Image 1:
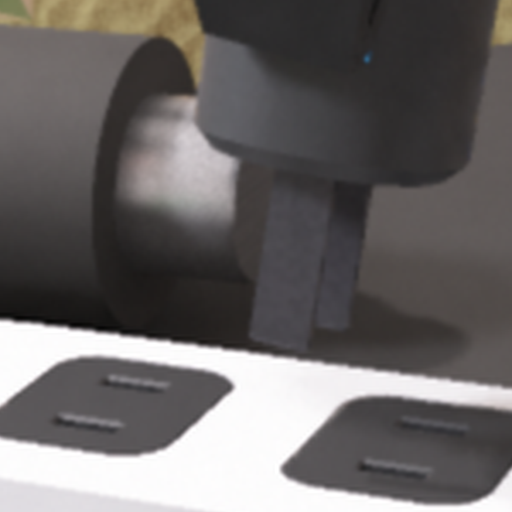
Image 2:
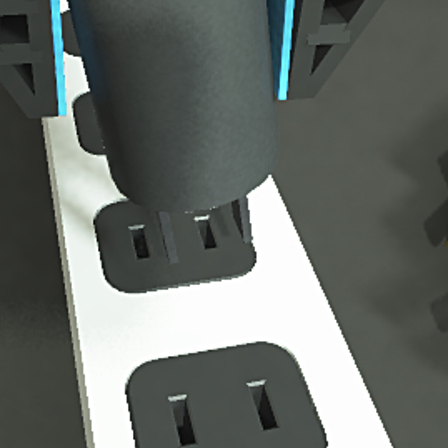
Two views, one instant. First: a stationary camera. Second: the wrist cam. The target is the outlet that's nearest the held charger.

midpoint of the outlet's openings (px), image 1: (413, 447)
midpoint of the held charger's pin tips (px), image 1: (299, 334)
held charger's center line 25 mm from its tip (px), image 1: (338, 96)
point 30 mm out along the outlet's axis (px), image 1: (421, 171)
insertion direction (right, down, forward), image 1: [0.03, 0.90, 0.43]
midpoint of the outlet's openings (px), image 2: (173, 236)
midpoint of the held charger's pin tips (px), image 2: (207, 240)
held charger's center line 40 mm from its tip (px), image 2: (171, 37)
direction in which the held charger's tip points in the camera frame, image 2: [0.15, 0.82, 0.55]
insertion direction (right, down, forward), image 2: [-0.03, 0.80, 0.60]
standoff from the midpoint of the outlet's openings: 11.9 mm
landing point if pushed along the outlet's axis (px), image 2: (202, 286)
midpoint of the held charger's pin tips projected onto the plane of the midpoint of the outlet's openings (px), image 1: (298, 440)
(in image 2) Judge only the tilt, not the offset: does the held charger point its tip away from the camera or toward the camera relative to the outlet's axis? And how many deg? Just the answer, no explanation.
toward, 3°
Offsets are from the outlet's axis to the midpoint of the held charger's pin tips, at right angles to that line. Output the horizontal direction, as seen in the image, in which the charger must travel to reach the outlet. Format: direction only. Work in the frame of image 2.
left
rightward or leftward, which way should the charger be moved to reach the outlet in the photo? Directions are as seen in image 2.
leftward
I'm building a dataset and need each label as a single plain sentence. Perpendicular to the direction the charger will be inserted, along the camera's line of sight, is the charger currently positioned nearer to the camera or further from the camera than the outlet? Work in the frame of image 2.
It is positioned nearer to the camera.
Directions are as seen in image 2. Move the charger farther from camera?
Yes
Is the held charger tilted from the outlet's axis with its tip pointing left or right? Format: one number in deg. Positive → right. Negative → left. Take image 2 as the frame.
11
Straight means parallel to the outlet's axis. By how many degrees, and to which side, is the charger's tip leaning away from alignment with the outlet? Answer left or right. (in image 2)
11 degrees, right
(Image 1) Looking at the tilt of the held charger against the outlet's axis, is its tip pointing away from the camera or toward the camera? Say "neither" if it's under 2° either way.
toward
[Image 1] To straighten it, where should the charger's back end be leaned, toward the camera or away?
It should be leaned toward the camera.
